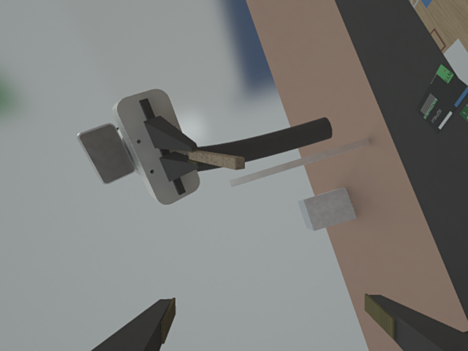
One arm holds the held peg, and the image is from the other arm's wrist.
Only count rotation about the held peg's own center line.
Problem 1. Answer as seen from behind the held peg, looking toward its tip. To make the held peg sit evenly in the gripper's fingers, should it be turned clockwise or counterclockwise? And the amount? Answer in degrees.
Clockwise, 18°
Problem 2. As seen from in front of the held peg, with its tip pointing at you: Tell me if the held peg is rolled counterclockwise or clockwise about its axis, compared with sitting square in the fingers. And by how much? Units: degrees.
Clockwise, 18°
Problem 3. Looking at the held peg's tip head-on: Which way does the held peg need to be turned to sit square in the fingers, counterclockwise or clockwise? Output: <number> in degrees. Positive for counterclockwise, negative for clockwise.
18
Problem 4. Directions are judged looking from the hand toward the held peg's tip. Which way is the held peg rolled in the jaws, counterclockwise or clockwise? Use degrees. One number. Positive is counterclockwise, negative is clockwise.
18
